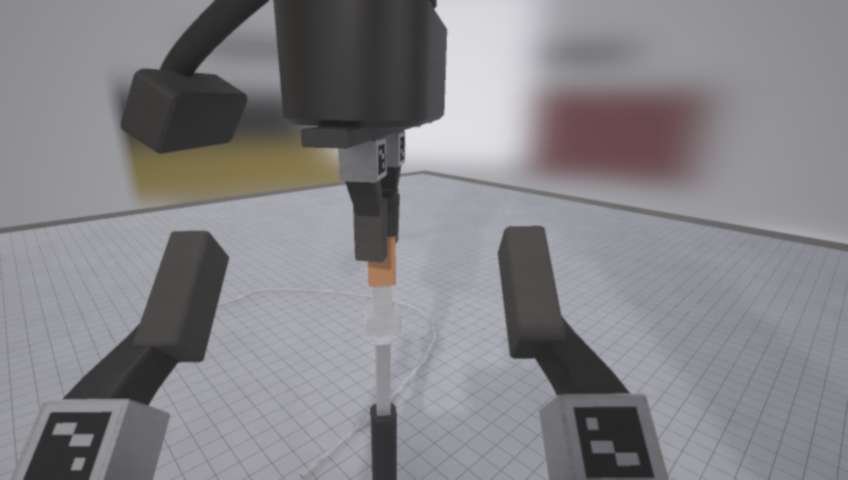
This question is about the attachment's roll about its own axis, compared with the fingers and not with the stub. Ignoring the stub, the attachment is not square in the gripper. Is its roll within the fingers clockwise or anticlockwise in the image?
Anticlockwise
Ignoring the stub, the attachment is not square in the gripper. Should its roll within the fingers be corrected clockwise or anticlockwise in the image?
Clockwise
